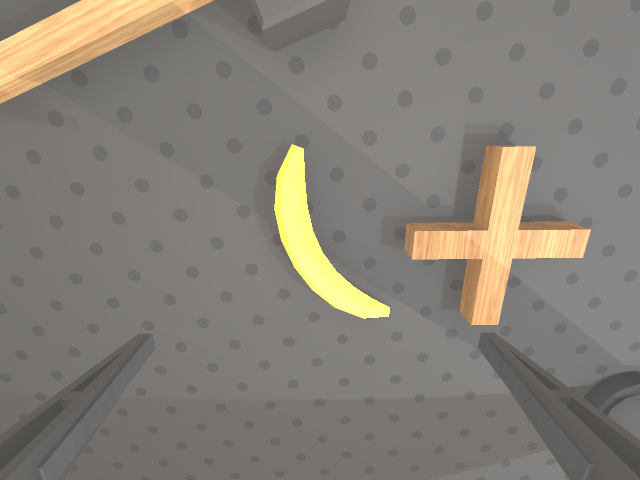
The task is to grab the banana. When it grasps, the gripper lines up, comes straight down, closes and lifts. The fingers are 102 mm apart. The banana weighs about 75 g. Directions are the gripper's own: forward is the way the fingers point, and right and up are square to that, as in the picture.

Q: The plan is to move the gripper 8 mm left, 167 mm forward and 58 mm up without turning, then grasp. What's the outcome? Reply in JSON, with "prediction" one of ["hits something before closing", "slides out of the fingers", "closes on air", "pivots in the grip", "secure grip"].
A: {"prediction": "closes on air"}

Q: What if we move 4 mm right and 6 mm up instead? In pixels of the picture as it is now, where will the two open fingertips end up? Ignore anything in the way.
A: (163, 324) and (494, 323)

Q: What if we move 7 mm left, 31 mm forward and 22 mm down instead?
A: (183, 337) and (418, 336)

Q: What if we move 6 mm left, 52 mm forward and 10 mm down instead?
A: (200, 289) and (410, 289)

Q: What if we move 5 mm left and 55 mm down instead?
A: (165, 464) and (439, 462)

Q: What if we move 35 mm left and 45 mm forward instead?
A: (127, 277) and (352, 277)

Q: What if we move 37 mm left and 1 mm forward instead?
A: (38, 338) and (360, 338)
